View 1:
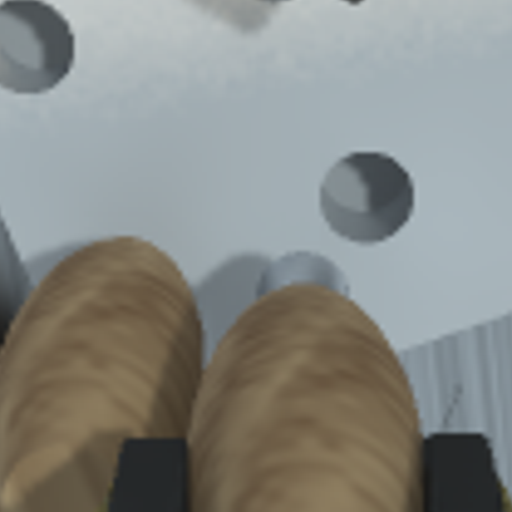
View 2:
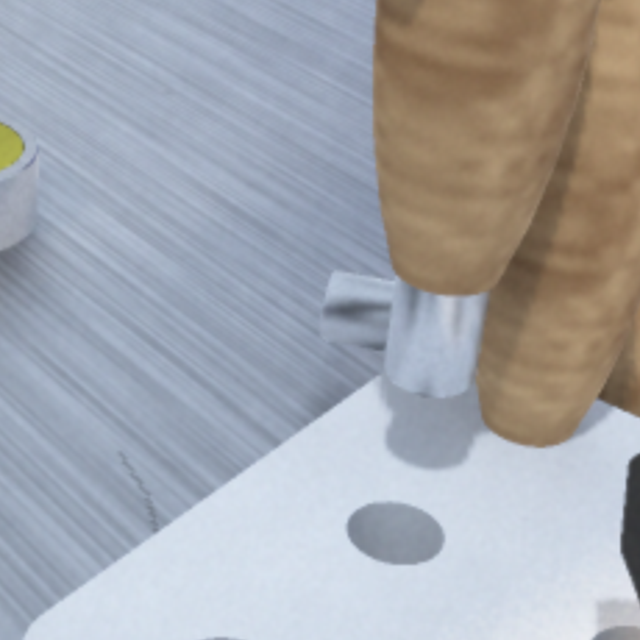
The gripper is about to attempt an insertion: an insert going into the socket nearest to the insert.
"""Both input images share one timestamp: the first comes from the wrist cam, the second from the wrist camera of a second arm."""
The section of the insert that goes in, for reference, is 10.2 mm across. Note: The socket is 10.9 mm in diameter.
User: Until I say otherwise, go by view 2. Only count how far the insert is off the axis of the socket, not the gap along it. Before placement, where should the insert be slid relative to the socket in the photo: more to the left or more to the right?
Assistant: It should be slid more to the left.

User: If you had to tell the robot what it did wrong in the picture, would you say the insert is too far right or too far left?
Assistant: I'd say it's too far right.

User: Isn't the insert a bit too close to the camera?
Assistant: No

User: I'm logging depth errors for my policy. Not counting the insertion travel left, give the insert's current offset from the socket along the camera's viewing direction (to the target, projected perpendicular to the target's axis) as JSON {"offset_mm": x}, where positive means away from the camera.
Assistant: {"offset_mm": 9.8}

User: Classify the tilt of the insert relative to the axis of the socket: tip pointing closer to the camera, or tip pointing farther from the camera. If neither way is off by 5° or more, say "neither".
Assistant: neither
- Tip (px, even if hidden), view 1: [302, 295]
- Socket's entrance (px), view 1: [366, 197]
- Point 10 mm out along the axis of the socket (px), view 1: [368, 222]
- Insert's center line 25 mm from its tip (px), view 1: [304, 376]
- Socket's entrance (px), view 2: [395, 532]
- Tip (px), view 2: [429, 372]
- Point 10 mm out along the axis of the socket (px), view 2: [407, 459]
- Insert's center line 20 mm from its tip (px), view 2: [454, 211]
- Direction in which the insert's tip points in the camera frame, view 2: [-0.08, 0.86, 0.51]
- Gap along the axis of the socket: 15.0 mm
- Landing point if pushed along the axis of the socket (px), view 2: [411, 481]
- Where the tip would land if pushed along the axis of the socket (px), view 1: [303, 254]

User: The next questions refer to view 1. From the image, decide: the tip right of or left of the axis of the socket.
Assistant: Left

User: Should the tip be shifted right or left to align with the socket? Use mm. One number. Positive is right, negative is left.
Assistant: 7.4
